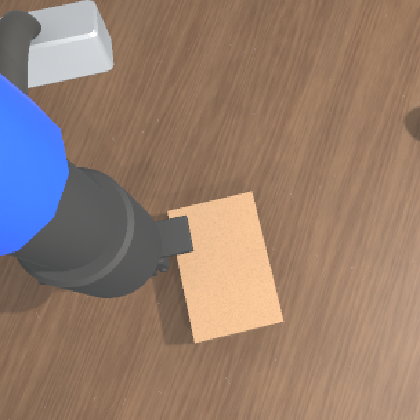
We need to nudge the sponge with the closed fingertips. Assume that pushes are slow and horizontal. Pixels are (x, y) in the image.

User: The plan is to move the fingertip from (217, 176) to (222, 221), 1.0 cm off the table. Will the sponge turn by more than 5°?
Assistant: No

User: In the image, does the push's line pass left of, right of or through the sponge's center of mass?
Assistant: Through it
